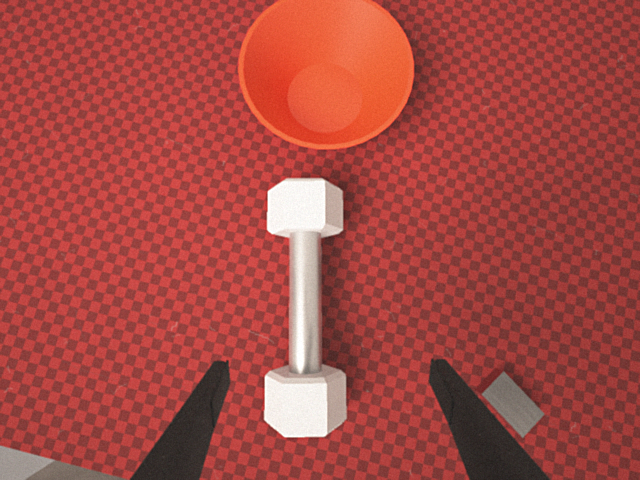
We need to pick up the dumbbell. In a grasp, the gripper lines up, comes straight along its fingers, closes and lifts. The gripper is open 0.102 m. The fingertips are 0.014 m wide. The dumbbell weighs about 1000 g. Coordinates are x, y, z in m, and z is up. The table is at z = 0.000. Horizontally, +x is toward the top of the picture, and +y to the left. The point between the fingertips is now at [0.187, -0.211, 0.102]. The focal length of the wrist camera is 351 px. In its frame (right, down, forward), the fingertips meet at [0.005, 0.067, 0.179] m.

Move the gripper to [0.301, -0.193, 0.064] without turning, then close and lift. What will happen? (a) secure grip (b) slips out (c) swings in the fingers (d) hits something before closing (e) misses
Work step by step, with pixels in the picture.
Open fingertips: [222, 179] and [376, 179]
Their height above the table: 0.064 m
Way in: clear.
Between the pads: nothing. They close 0.012 m short of it.
Answer: e
